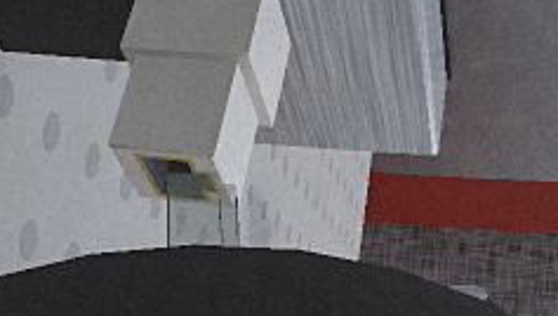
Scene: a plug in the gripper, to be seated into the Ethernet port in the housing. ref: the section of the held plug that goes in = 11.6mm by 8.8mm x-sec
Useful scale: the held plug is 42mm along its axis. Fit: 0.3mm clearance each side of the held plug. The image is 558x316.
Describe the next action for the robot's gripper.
Tilt the plug's back end 14° left and 6° farther from the camera, pivoting on its tip. Roll it 13° counterclockwise, as seen from its back end. Move the plug 3 mm left and 16 mm farther from the camera. Then guide it straight in.
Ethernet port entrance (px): (174, 178)
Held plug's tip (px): (193, 193)
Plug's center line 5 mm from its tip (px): (194, 227)
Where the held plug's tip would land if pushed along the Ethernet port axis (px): (208, 136)
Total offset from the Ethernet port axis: 17 mm
